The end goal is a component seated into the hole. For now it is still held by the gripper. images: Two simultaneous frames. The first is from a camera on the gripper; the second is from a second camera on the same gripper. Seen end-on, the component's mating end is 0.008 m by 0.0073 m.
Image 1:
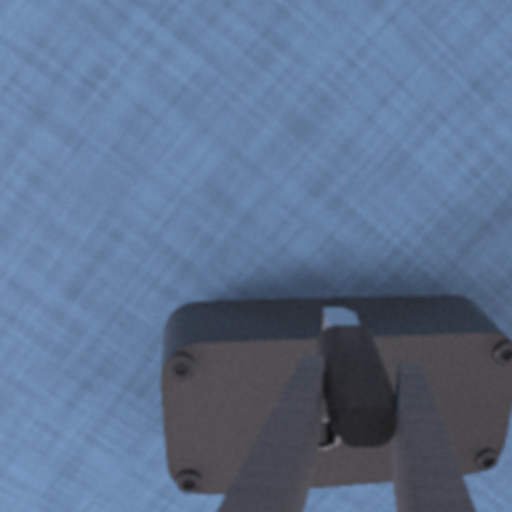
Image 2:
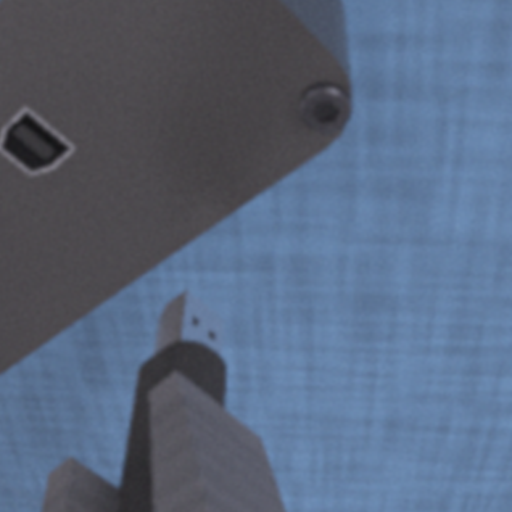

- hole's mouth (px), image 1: x=322, y=434
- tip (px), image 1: x=338, y=323
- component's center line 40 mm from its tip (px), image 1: x=363, y=411
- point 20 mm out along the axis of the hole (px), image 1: x=337, y=478
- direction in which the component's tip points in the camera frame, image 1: [-0.12, -0.43, 0.90]
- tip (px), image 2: x=188, y=315
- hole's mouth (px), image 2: x=32, y=144
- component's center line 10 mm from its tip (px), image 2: x=183, y=360
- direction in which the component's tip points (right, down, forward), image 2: [0.14, -0.68, 0.72]
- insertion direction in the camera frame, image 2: [0.20, -0.72, 0.66]
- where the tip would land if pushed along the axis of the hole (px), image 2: x=193, y=287
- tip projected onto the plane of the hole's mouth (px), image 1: x=333, y=313
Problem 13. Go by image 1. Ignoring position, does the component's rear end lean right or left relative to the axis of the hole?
left
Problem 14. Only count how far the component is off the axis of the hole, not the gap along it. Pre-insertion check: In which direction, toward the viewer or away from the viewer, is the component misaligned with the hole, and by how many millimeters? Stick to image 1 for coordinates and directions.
Toward the viewer, 31 mm
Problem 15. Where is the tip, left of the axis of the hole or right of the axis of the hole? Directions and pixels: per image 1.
right
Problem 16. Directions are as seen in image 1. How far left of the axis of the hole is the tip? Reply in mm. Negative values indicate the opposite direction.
-14
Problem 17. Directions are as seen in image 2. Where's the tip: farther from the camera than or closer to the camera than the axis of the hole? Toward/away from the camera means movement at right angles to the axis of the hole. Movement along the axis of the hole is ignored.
farther
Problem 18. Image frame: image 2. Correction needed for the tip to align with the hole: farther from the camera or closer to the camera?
closer
